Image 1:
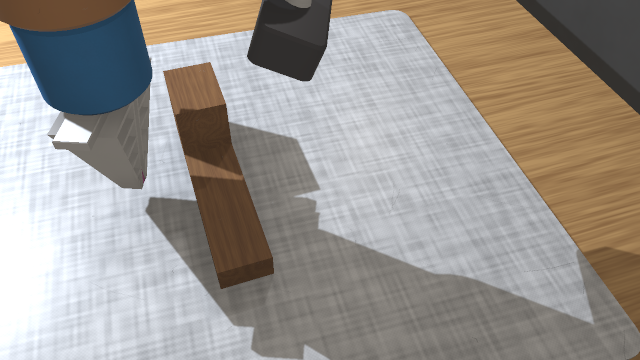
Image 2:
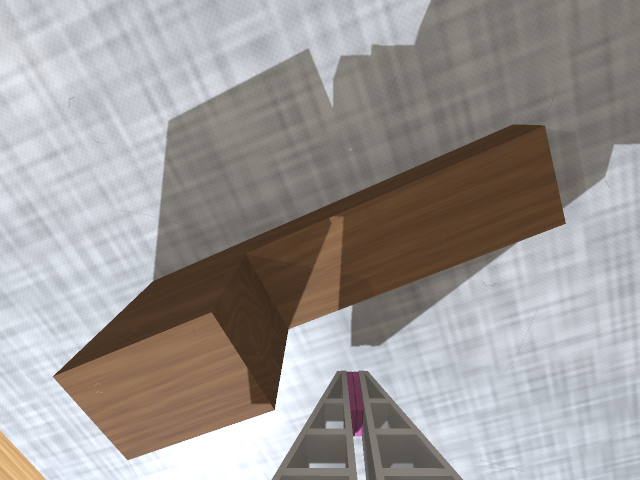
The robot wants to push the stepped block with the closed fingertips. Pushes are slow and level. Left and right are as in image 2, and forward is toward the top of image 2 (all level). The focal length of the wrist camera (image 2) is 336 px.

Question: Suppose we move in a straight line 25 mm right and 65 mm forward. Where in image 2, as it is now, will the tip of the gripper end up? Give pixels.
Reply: (430, 236)

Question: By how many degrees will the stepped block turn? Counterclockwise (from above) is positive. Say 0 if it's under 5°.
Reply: 15
